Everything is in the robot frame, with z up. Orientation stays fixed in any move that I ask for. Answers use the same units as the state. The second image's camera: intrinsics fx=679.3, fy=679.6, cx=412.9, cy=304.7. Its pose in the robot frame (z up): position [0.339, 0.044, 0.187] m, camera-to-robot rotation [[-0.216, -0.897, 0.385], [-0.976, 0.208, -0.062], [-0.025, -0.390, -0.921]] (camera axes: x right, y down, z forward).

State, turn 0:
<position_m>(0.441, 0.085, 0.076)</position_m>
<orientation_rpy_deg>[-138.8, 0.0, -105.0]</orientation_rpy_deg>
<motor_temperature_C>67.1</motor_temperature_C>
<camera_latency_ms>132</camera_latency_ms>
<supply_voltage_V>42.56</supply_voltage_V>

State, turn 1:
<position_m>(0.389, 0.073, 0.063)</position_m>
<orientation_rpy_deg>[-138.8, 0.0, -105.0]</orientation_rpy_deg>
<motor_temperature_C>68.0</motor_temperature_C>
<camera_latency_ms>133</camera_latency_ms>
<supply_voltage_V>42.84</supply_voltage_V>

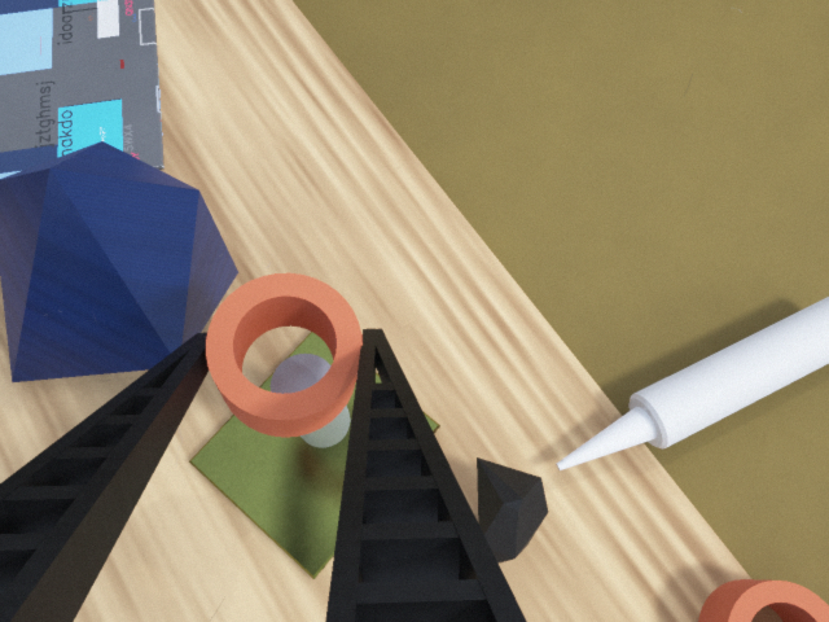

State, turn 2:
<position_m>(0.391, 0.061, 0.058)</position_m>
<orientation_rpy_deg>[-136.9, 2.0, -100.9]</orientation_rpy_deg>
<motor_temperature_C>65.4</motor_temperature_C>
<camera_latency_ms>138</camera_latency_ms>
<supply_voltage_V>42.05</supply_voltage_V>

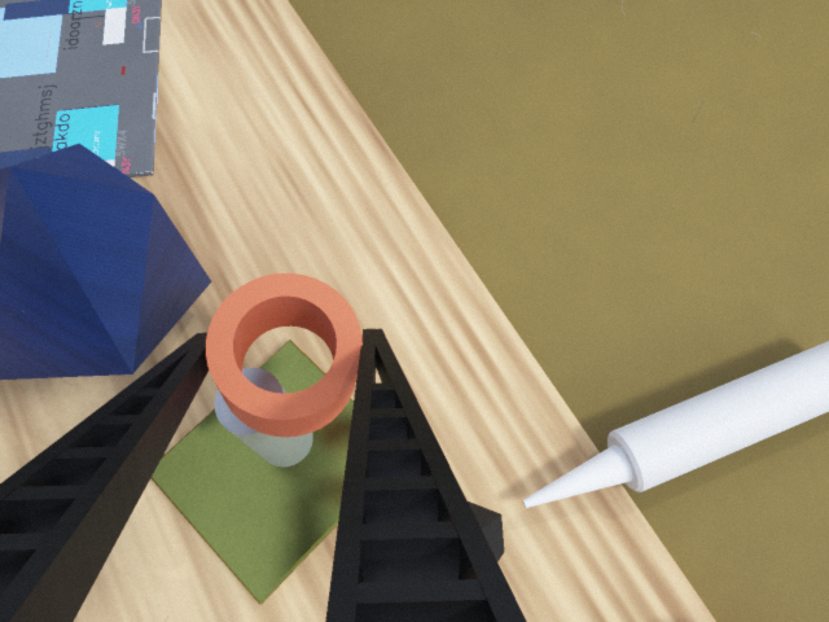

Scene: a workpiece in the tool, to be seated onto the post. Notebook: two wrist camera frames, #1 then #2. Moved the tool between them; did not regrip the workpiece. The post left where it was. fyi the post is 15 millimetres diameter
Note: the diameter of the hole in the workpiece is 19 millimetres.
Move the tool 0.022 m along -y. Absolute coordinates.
(0.391, 0.039, 0.058)
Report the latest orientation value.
[-136.9, 2.0, -100.9]
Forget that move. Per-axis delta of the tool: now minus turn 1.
(0.002, -0.012, -0.005)
